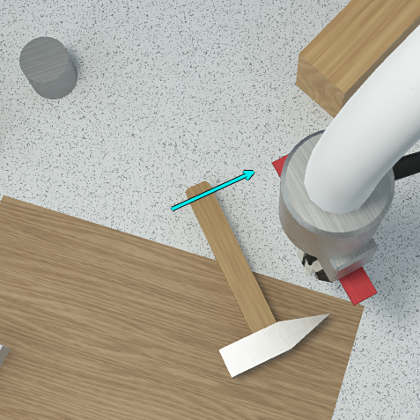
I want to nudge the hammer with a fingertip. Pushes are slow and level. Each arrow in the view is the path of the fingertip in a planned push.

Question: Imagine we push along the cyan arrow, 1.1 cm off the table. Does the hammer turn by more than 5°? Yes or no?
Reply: Yes
